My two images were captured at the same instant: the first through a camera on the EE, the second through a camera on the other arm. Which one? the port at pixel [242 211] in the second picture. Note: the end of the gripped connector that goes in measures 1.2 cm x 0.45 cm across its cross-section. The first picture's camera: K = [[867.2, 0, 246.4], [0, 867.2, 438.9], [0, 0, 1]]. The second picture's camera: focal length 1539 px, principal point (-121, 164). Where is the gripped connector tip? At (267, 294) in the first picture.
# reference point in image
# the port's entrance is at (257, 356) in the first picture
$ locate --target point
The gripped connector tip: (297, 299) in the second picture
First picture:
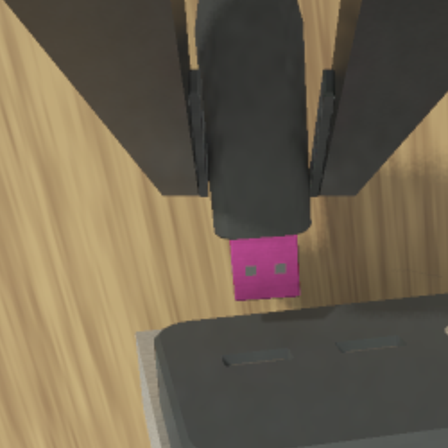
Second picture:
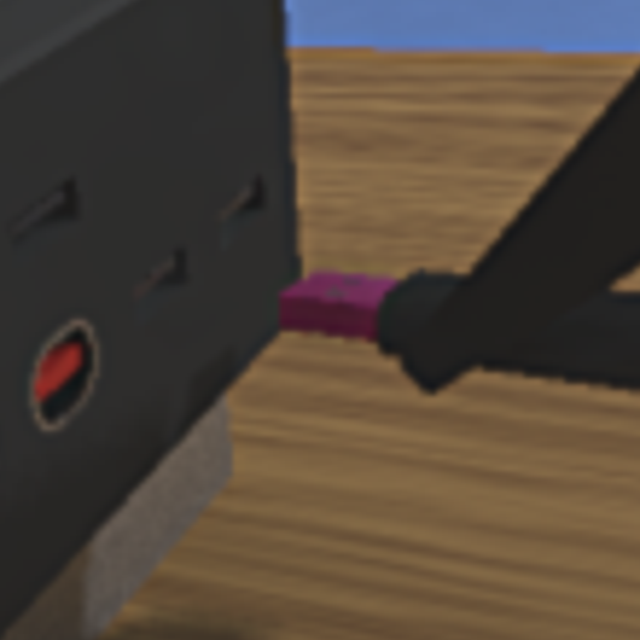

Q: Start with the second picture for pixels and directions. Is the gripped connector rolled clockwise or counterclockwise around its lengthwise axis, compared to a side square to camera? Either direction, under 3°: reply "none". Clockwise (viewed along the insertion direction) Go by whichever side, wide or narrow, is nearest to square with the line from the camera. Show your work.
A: Across its leading end, its midline runs from (297, 280) to (297, 317)
Square to the camera, that would run from (299, 280) to (295, 317)
So it's rolled about 18° counterclockwise
=> Counterclockwise

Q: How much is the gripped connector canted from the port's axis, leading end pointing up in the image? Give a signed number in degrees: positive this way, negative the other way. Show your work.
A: Leading end at (297, 299)
30 mm back along its center line: (565, 331)
If it were straight, that would be at (562, 343)
The difference has a component of 11.8 px up in the image
At about 9.26 px/mm, that's 11.8 / 9.26 = 1.3 mm
Its back end leans asin(1.3 / 30) = 2° that way, so its leading end points down in the image
=> -2

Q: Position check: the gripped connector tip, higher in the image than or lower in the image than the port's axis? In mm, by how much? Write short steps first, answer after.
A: Leading end at (297, 299), port at (242, 211)
Gap along the axis ≈ 8.3 mm
Pushed straight in, it lands at (233, 288)
Its miss has a component of 77.4 px down in the image
Scale that way ≈ 8.14 px/mm
Offset = 77.4 / 8.14 = 9.5 mm
=> 9.5 mm lower

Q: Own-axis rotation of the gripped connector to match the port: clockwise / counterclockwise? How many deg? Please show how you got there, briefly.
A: Across its leading end, its midline runs from (297, 280) to (297, 317)
Matched to the port, that would run from (295, 282) to (298, 315)
So it's rolled about 11° clockwise
=> 11° counterclockwise

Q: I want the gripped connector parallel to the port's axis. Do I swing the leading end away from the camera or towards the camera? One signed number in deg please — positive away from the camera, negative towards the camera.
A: 2

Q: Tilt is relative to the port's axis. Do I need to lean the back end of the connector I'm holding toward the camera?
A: Yes.
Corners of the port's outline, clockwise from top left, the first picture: (220, 355), (287, 347), (294, 358), (225, 366)
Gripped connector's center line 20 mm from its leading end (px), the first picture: (259, 186)
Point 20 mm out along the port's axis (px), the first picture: (253, 247)
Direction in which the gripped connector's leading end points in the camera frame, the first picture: [0.08, 0.85, 0.51]
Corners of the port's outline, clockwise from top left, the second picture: (218, 213), (262, 173), (265, 210), (221, 251)
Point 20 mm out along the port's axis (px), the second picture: (404, 233)
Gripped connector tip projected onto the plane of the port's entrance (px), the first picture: (268, 336)

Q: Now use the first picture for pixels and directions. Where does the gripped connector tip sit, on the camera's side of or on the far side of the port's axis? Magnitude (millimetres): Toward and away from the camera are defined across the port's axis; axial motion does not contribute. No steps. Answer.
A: 9.3 mm to the far side

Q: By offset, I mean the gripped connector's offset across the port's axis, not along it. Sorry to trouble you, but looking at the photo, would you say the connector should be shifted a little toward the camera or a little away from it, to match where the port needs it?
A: toward
